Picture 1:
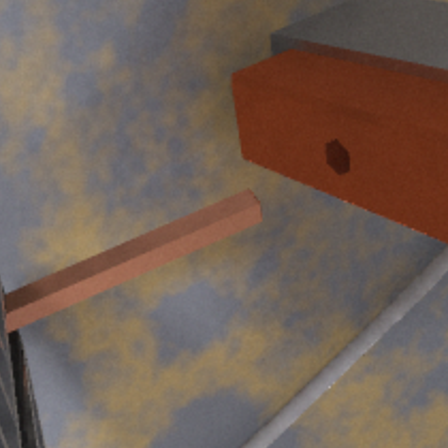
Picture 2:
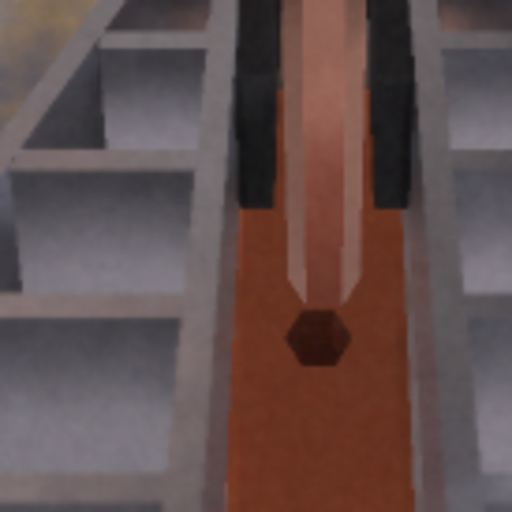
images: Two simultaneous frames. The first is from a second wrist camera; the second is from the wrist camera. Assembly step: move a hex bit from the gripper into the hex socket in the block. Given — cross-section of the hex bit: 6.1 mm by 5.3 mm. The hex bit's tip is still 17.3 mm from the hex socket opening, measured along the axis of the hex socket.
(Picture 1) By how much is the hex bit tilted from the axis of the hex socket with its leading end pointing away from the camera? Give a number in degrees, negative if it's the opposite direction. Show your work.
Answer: Leading end at x=253, y=205
30 mm back along its center line: x=71, y=285
If it were straight, that would be at x=75, y=285
The difference has a component of 4.6 px farther from the camera
At about 1.92 px/mm, that's 4.6 / 1.92 = 2.4 mm
Its rear end leans asin(2.4 / 30) = 5° that way, so its leading end points closer to the camera
Answer: -5
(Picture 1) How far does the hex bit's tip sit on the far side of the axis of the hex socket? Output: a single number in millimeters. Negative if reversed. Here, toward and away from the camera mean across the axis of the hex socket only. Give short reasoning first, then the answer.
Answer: Picture 1: leading end at x=253, y=205, hex socket at x=337, y=157
Picture 2: leading end at x=324, y=281, hex socket at x=318, y=338
Let g be the gap along the axis, d the offset away from picture 1's camera, and s the offset downward in picture 1
s ≈ 1.5 mm
In picture 1 it looks 13.2 mm out along the axis: 0.84 g + 0.55 d = 13.2
In picture 2 it looks 0.1 mm across the axis (right is positive): -0.57 d - 0.82 s = 0.1
Solving: g = 17.2 mm, d = -2.3 mm
Answer: -2.3
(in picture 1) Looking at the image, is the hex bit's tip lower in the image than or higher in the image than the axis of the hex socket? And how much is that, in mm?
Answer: Lower, 1.5 mm
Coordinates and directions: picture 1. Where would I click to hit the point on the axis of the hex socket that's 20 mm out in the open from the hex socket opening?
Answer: x=227, y=206
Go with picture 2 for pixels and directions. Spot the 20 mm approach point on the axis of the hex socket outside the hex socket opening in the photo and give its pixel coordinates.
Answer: x=325, y=236
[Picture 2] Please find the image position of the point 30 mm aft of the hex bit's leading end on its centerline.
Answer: x=324, y=69
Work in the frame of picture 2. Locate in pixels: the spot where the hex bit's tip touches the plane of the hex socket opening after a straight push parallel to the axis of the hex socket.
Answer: x=317, y=366
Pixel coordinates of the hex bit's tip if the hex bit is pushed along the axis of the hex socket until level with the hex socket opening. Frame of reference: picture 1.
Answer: x=350, y=162
